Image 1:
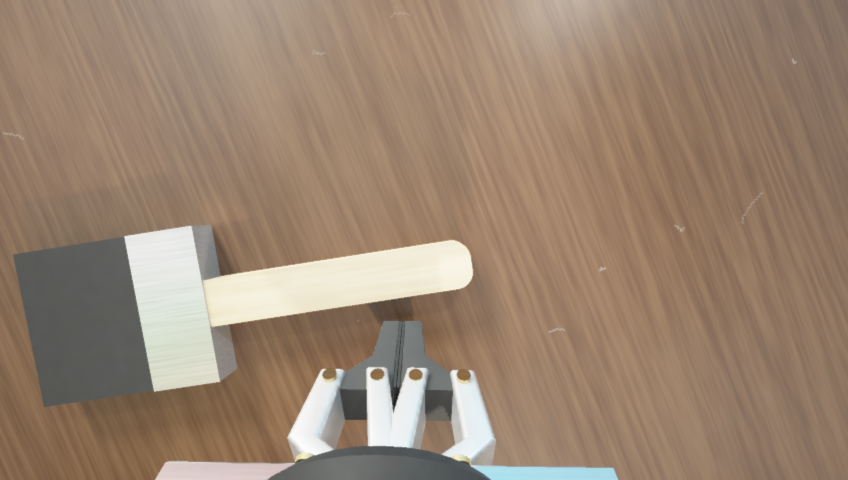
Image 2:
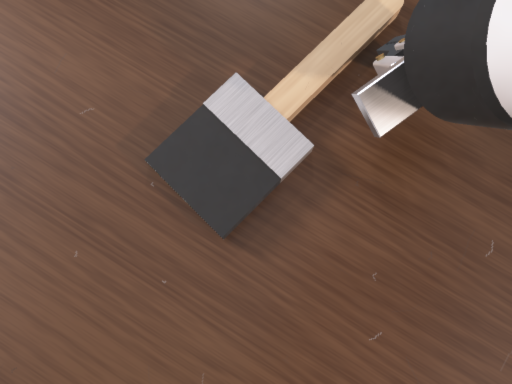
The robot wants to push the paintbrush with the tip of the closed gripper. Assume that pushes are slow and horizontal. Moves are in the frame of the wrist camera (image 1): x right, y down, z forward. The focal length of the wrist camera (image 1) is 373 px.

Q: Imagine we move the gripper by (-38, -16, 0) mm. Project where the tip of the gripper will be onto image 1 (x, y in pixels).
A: (306, 295)

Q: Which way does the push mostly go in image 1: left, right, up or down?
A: left

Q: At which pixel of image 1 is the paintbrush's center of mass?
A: (202, 302)

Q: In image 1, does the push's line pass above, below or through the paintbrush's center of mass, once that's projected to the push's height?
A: Above it

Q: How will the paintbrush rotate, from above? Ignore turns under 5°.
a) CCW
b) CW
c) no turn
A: a
